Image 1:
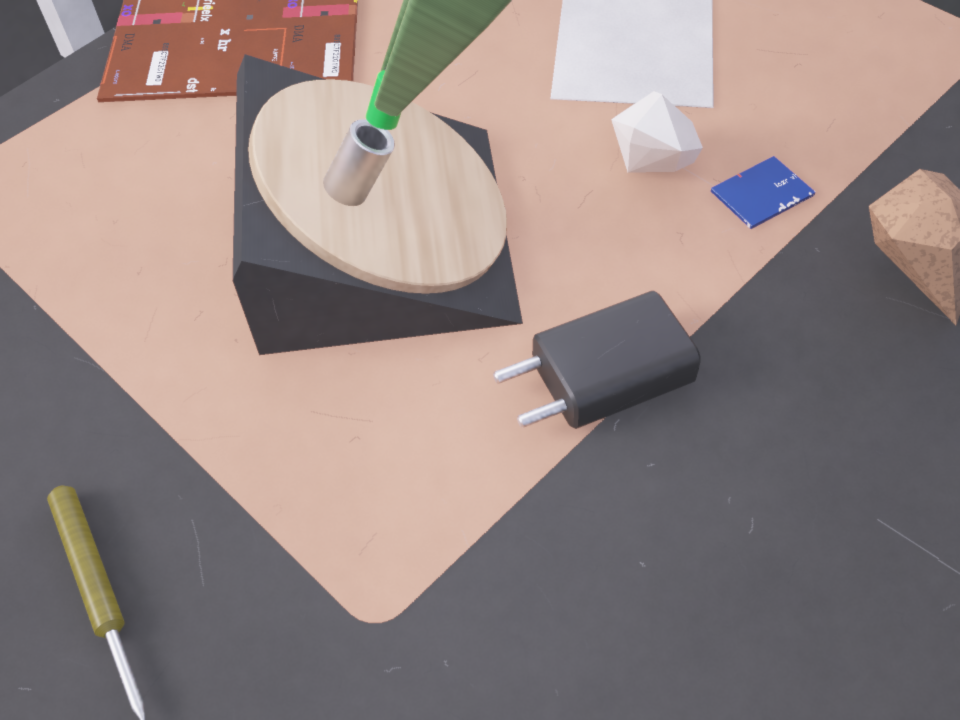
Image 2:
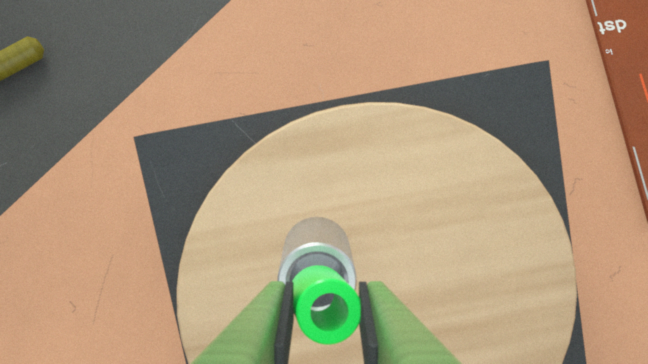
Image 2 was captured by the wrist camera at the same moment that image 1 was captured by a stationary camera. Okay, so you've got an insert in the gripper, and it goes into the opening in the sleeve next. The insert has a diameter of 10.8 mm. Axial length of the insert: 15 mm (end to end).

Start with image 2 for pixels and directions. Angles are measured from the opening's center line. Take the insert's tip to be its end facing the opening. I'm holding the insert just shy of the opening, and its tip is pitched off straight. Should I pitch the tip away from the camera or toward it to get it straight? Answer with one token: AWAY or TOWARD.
TOWARD
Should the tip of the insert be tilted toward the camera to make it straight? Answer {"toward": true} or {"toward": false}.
{"toward": true}
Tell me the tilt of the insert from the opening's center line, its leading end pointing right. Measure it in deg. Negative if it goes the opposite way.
-7
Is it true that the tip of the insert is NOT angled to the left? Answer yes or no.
no
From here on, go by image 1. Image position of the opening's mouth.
(373, 136)
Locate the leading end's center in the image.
(381, 120)
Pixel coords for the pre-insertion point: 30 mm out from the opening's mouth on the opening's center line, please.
(410, 66)
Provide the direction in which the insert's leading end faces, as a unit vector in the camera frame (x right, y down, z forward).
[-0.32, 0.69, 0.65]
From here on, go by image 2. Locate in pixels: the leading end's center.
(317, 294)
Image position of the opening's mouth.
(317, 282)
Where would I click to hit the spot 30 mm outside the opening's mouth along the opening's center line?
(317, 345)
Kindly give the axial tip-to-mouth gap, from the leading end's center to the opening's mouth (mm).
7.1 mm
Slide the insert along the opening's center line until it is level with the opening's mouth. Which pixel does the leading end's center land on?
(317, 282)
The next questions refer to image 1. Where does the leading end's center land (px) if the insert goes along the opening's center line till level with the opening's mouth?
(373, 135)
